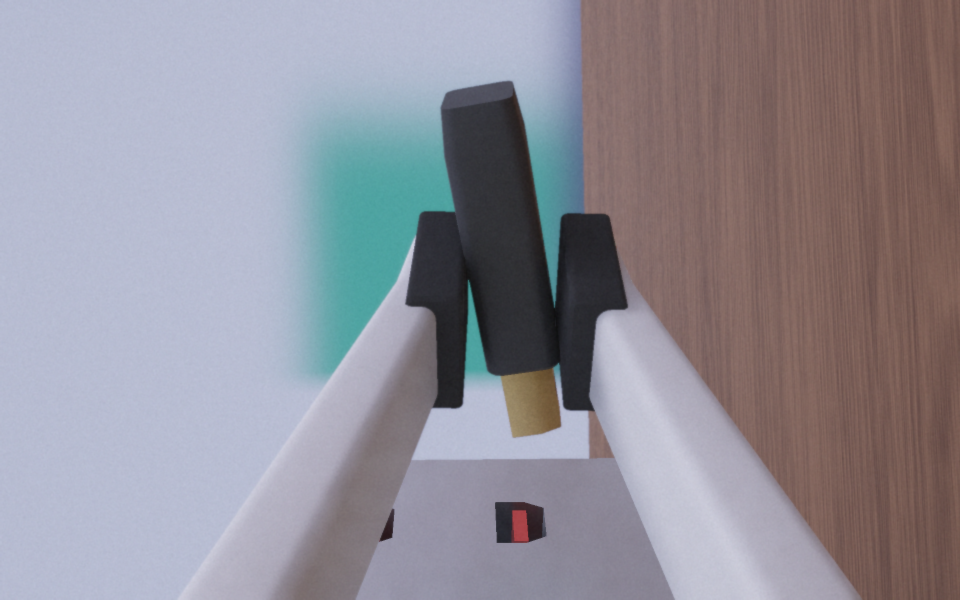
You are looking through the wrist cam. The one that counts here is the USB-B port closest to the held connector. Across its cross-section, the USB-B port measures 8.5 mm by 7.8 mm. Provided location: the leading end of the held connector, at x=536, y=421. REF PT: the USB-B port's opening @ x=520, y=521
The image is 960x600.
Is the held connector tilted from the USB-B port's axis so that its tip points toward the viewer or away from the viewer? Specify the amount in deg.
Toward, 10 degrees
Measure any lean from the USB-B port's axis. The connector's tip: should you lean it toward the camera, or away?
away
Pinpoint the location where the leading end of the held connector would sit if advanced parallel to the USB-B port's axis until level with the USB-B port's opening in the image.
x=532, y=507
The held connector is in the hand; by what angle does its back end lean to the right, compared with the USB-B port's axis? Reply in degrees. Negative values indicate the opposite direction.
-11
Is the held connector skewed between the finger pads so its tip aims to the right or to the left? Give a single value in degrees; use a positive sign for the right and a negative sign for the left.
11
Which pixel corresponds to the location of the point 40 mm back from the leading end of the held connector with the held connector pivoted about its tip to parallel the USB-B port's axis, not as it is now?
x=549, y=178
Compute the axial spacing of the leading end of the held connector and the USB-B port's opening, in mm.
18.4 mm
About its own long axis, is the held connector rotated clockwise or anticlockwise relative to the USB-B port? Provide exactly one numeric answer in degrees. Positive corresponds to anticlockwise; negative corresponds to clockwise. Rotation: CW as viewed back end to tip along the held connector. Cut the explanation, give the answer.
-2
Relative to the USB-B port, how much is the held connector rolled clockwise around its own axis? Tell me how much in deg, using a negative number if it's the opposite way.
2
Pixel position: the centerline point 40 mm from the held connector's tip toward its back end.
x=490, y=163
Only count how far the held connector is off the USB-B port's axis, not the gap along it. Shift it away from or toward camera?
Toward
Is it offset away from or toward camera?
Away
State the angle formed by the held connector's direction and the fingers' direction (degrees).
100 degrees
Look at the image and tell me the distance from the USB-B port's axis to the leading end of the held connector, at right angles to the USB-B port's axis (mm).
3.6 mm
